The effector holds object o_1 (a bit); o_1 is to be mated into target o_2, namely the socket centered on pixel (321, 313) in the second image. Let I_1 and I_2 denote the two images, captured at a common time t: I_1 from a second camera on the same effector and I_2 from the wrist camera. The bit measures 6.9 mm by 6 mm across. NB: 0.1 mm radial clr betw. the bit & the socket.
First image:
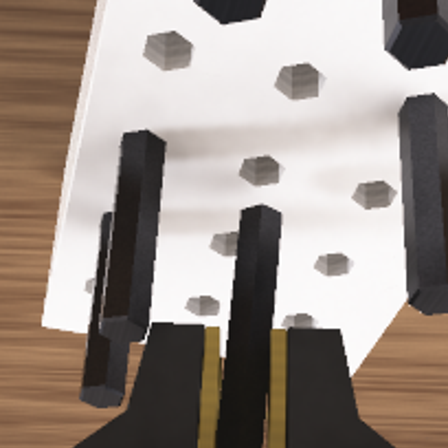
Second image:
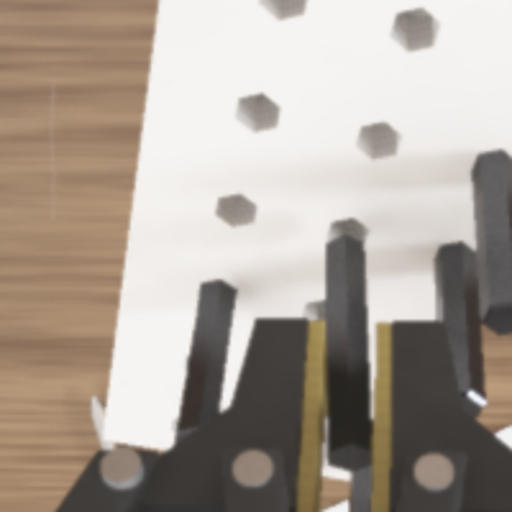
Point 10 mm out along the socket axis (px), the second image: (318, 358)
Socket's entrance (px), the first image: (300, 82)
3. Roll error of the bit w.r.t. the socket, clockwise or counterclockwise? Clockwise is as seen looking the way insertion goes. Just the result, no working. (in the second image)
Counterclockwise
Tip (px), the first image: (261, 216)
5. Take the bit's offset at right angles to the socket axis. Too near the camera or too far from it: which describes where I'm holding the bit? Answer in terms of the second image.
Too near the camera.
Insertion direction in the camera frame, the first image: [0.02, -0.86, 0.50]
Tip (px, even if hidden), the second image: (345, 249)
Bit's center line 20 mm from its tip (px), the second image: (347, 347)
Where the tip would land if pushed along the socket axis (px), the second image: (346, 221)
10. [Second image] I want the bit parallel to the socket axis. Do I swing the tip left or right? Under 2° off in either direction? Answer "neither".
Right
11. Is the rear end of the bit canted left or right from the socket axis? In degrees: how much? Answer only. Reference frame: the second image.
3° right
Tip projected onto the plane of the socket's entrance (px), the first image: (262, 182)
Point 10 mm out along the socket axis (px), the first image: (299, 140)
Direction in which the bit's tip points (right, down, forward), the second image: [-0.05, -0.74, 0.67]
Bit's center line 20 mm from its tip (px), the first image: (250, 334)
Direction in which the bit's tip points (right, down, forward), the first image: [0.07, -0.87, 0.49]
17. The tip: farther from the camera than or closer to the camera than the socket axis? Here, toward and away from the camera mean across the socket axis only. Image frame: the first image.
Farther
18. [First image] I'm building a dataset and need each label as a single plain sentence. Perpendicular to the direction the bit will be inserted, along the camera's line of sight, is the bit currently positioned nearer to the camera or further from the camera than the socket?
It is positioned further from the camera.
